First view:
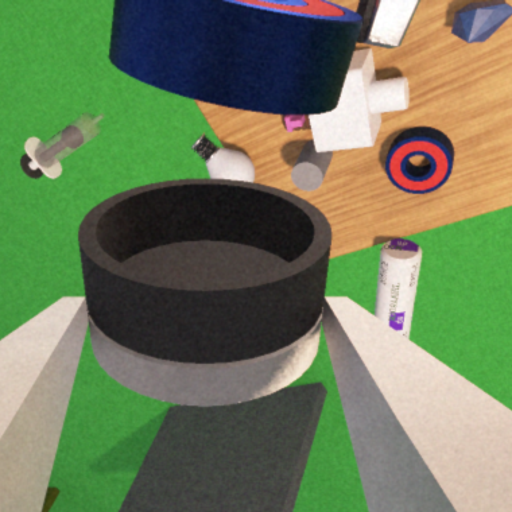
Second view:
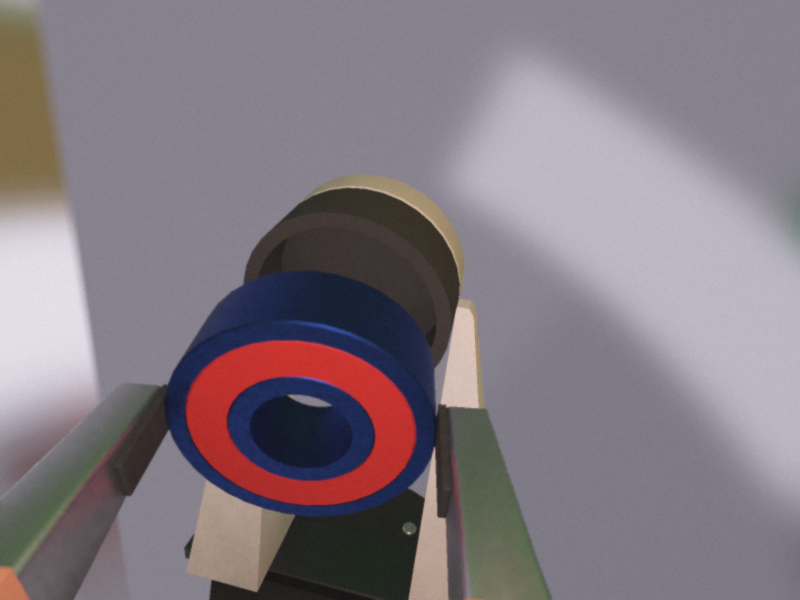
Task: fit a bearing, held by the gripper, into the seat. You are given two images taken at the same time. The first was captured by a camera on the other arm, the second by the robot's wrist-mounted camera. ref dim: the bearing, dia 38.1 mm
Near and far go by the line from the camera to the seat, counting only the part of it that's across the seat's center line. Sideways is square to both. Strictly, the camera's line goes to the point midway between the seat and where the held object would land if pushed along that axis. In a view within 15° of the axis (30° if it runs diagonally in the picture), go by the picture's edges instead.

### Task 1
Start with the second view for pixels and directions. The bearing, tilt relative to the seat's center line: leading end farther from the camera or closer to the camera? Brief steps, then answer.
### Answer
Leading end at [316, 373]
10 mm back along its center line: [305, 418]
If it were straight, that would be at [292, 417]
The difference has a component of 4.0 px closer to the camera
At about 4.54 px/mm, that's 4.0 / 4.54 = 0.9 mm
Its tail end leans asin(0.9 / 10) = 5° that way, so its leading end points farther from the camera
=> Farther
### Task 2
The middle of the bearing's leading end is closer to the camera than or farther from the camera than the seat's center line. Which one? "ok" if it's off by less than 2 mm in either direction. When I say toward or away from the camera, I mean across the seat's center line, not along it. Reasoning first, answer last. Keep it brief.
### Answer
The second view: leading end at [316, 373], seat at [344, 314]
The first view: leading end at [225, 76], seat at [205, 225]
Let g be the gap along the axis, d the offset away from the second view's camera, and s the offset to the right in the second view
s ≈ 1.0 mm
In the second view it looks 10.5 mm out along the axis: 0.62 g + 0.78 d - 0.01 s = 10.5
In the first view it looks 24.2 mm out along the axis: 0.9 g - 0.4 d - 0.17 s = 24.2
Solving: g = 24.4 mm, d = -5.9 mm
=> Closer
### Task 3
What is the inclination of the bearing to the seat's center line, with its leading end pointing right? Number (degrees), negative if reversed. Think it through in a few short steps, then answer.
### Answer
Leading end at [316, 373]
10 mm back along its center line: [305, 418]
If it were straight, that would be at [292, 417]
The difference has a component of 11.3 px right
At about 6.87 px/mm, that's 11.3 / 6.87 = 1.6 mm
Its tail end leans asin(1.6 / 10) = 9° that way, so its leading end points left
=> -9
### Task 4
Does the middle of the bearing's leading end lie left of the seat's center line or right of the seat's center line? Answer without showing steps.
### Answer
Right
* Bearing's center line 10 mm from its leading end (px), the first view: [238, 10]
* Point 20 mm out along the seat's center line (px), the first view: [205, 112]
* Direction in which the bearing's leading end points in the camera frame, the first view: [-0.19, 0.82, 0.55]
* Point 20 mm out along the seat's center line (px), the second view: [308, 375]
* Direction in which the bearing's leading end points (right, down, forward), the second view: [0.03, -0.53, 0.85]
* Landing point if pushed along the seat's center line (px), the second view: [359, 296]
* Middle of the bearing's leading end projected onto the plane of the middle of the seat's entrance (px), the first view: [222, 213]
